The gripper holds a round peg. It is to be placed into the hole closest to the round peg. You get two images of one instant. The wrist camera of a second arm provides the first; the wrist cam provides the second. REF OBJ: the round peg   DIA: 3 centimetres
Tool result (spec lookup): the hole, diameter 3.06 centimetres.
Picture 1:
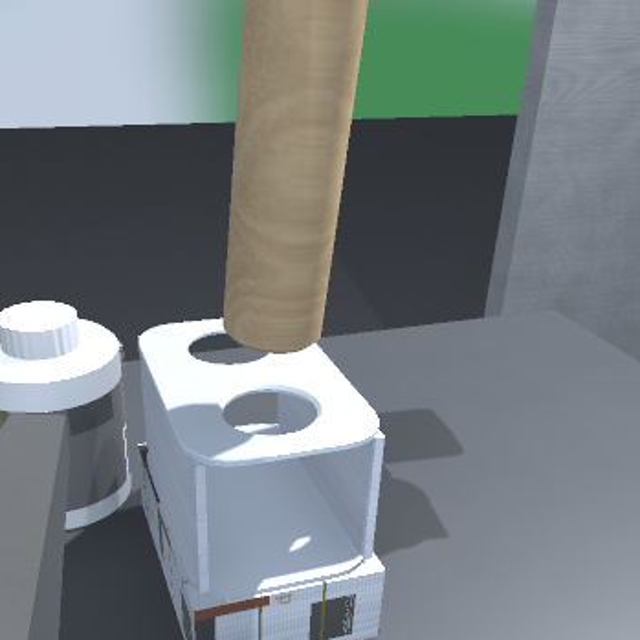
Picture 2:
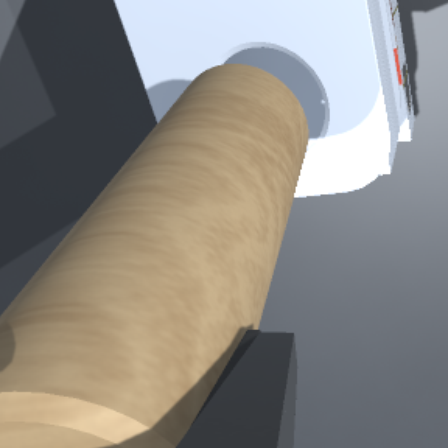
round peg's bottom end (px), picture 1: (271, 333)
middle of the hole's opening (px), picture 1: (269, 408)
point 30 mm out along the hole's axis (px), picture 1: (271, 321)
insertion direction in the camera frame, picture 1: [-0.04, 0.85, 0.53]
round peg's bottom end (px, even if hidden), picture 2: (247, 125)
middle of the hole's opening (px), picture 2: (268, 107)
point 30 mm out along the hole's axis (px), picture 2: (241, 136)
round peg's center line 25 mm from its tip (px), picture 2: (228, 163)
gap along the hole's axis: 25.4 mm
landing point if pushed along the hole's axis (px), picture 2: (269, 101)
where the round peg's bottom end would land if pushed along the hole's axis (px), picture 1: (270, 405)
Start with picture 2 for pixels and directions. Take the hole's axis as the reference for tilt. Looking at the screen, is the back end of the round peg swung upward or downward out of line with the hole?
downward
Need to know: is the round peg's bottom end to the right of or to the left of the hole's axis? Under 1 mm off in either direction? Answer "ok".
ok
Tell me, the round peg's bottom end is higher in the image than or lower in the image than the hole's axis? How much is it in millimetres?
1.6 mm higher
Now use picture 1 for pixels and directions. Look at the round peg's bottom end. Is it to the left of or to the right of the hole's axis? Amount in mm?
0.1 mm right
